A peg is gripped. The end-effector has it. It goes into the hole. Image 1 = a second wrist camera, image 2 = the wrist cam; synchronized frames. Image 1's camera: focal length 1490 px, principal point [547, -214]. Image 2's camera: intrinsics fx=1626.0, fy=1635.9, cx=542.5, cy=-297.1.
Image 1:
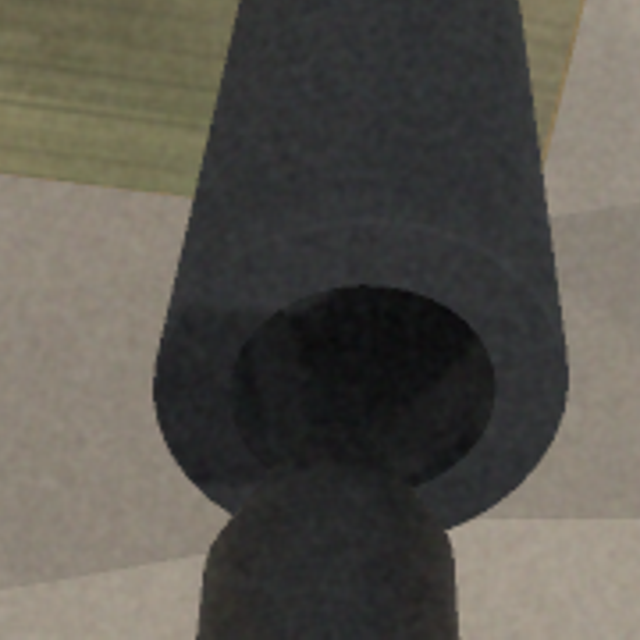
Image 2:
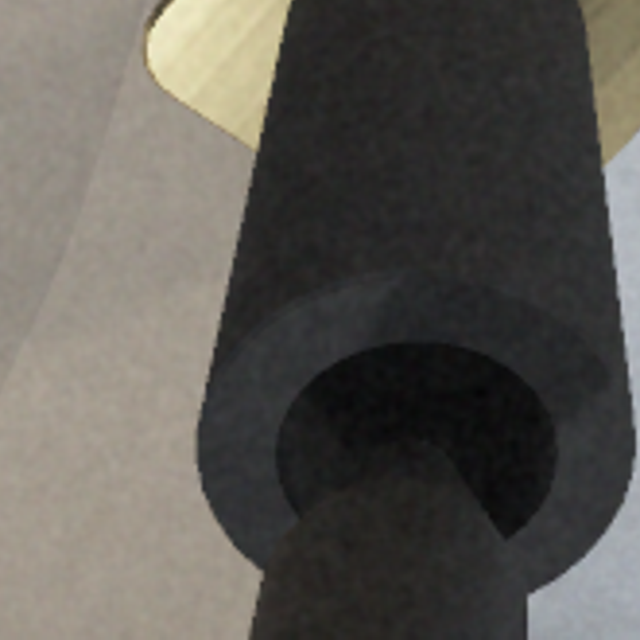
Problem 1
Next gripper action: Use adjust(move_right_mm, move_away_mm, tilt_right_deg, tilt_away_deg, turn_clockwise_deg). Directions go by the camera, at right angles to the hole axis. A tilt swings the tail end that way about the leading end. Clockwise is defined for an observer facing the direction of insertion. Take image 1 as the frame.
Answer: adjust(1.8, -1.4, -2, -3, 0)
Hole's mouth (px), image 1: [363, 394]
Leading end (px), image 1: [332, 453]
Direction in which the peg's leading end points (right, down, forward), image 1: [-0.12, -0.39, 0.91]
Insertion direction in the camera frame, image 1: [-0.08, -0.34, 0.94]
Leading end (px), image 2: [410, 474]
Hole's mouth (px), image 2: [417, 457]
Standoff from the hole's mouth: 4 mm
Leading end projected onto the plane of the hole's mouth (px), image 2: [413, 428]
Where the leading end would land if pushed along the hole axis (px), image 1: [335, 410]

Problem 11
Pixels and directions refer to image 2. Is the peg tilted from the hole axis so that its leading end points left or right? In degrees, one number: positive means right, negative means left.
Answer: 4

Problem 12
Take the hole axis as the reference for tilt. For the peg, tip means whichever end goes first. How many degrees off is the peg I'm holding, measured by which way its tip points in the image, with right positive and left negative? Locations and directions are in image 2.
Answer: 4°

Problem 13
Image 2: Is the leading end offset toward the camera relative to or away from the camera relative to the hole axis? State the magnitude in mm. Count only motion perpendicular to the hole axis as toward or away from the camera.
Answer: 2 mm toward
